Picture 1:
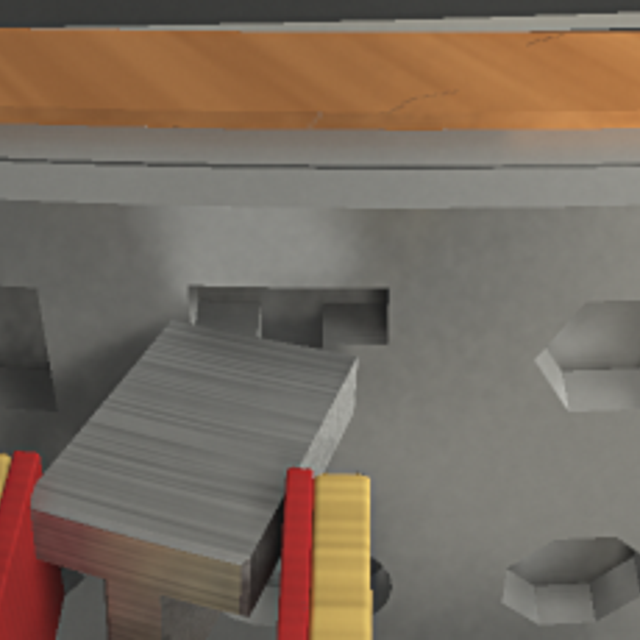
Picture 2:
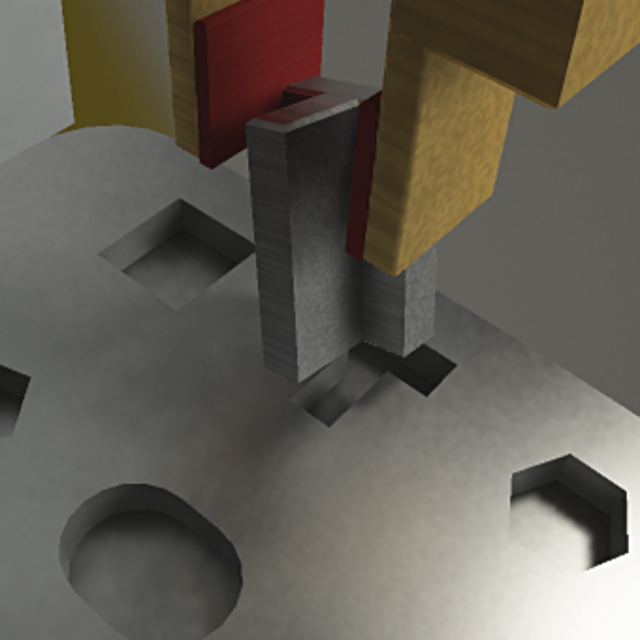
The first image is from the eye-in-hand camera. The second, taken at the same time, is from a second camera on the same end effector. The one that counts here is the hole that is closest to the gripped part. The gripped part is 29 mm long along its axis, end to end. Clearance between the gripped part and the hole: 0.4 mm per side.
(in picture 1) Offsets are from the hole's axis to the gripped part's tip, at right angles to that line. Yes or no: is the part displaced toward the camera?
No

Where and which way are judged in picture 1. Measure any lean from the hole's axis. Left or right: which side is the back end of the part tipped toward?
Left

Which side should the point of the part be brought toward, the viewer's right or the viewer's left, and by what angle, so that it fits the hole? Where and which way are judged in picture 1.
The viewer's left, 16°

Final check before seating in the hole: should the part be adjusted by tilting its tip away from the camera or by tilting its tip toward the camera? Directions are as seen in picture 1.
It should be adjusted by tilting its tip 10° toward the camera.

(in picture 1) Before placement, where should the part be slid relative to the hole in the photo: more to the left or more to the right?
It should be slid more to the right.

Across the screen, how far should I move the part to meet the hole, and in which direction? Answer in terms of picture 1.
2.1 mm to the right
